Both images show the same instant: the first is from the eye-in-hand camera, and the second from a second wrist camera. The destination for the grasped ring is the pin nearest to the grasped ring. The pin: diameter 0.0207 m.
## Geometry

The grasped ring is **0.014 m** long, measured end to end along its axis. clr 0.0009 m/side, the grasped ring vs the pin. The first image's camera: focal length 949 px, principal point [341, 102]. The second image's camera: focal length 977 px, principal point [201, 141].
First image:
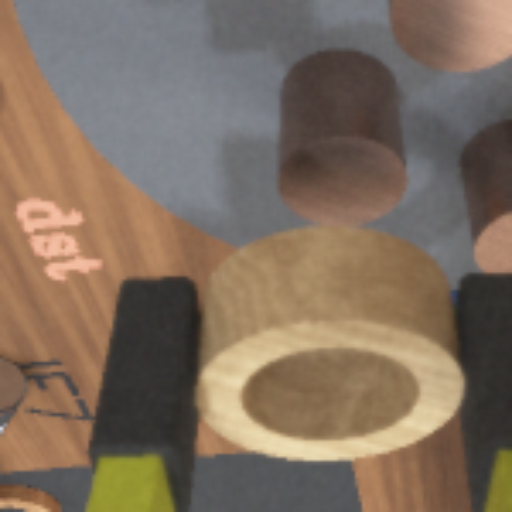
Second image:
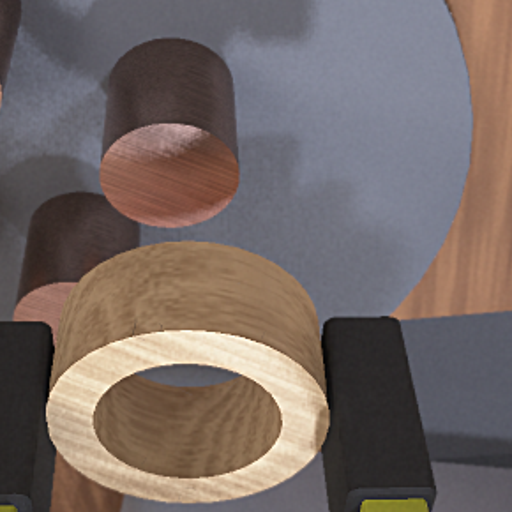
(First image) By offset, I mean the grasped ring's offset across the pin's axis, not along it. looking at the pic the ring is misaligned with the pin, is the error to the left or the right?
to the left
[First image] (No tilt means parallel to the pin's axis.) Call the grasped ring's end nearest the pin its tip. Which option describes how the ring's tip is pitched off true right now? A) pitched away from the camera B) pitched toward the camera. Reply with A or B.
B
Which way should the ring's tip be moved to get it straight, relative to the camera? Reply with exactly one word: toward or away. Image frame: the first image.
away
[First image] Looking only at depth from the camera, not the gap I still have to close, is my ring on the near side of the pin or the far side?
It's on the near side.
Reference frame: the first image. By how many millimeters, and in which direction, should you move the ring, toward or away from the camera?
4 mm away from the camera
